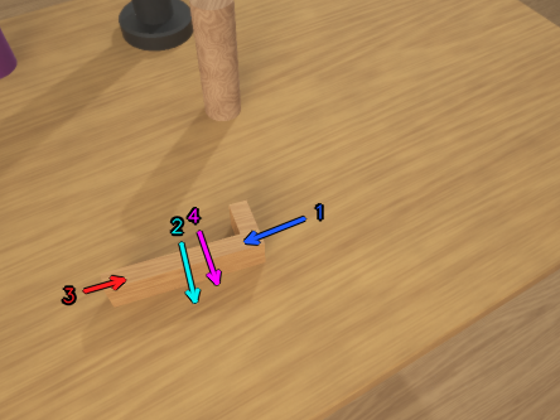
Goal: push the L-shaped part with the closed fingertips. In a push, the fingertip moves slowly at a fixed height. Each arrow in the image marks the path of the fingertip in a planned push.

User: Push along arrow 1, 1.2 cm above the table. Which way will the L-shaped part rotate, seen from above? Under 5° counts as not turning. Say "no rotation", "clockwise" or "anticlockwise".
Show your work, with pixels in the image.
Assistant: The push goes from [303, 218] to [246, 241].
In the image, it goes mostly left.
The center of mass is at [199, 259].
The push's line passes through the center of mass.
Pushing left, through the center of mass, slides it with almost no turn.
Answer: no rotation
